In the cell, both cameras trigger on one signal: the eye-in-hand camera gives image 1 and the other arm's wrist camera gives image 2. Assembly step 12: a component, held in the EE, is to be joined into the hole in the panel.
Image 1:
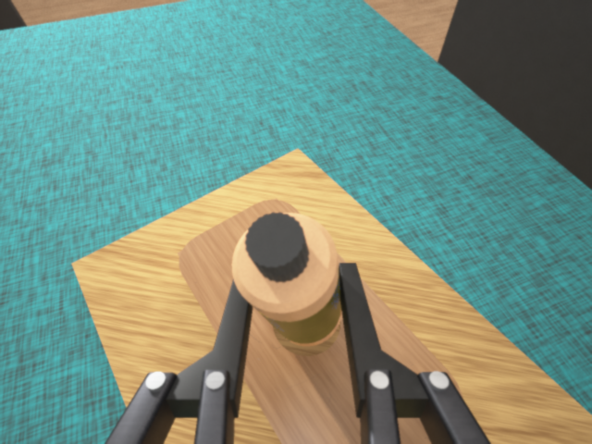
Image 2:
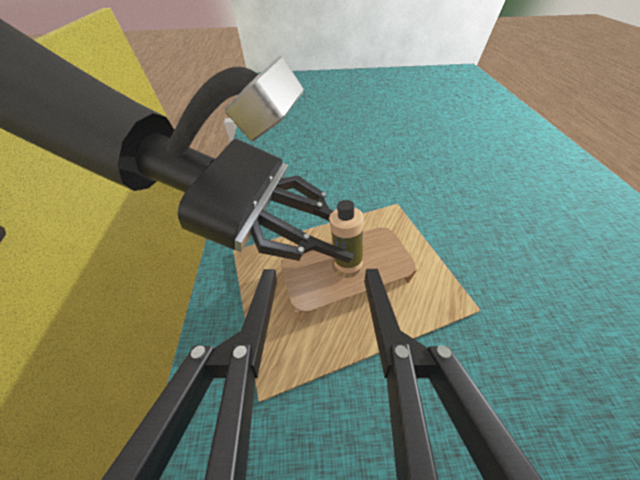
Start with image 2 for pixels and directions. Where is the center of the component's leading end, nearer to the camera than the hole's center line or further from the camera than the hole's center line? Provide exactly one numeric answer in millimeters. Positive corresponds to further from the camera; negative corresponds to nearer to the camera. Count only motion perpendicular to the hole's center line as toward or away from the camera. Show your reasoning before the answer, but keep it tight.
Image 2: lower end at [348, 263], hole at [346, 265]
Image 1: lower end at [307, 311], hole at [306, 320]
Let g be the gap along the axis, d the offset away from image 2's camera, and s the offset to the right in image 2
s ≈ 1.9 mm
In image 2 it looks 2.7 mm out along the axis: 0.52 g + 0.86 d - 0.01 s = 2.7
In image 1 it looks 0.4 mm across the axis (right is positive): -0.99 d - 0.14 s = 0.4
Solving: g = 6.3 mm, d = -0.7 mm
So: -0.7

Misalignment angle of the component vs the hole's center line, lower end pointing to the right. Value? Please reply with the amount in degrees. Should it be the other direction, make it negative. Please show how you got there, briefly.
Lower end at [348, 263]
50 mm back along its center line: [346, 229]
If it were straight, that would be at [352, 235]
The difference has a component of 7.0 px to the left
At about 1.07 px/mm, that's 7.0 / 1.07 = 6.5 mm
Its top leans asin(6.5 / 50) = 7° that way, so its lower end points to the right
So: 7

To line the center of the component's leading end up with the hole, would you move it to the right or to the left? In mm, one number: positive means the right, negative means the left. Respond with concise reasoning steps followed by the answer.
Lower end at [348, 263], hole at [346, 265]
Gap along the axis ≈ 6.3 mm
Pushed straight in, it lands at [348, 265]
Its miss has a component of 1.7 px to the right
Scale that way ≈ 0.9 px/mm
Offset = 1.7 / 0.9 = 1.9 mm
So: -1.9

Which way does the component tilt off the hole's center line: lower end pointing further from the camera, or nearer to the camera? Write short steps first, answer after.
Lower end at [348, 263]
50 mm back along its center line: [346, 229]
If it were straight, that would be at [352, 235]
The difference has a component of 5.6 px further from the camera
At about 0.83 px/mm, that's 5.6 / 0.83 = 6.7 mm
Its top leans asin(6.7 / 50) = 8° that way, so its lower end points nearer to the camera
So: nearer
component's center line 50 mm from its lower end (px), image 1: [291, 275]
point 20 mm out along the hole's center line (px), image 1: [306, 303]
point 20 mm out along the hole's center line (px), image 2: [347, 255]
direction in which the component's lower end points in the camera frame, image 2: [0.11, 0.71, 0.69]
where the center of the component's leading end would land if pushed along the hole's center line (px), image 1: [307, 316]

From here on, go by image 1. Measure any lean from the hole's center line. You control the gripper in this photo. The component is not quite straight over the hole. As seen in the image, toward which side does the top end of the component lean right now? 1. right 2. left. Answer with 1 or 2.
2
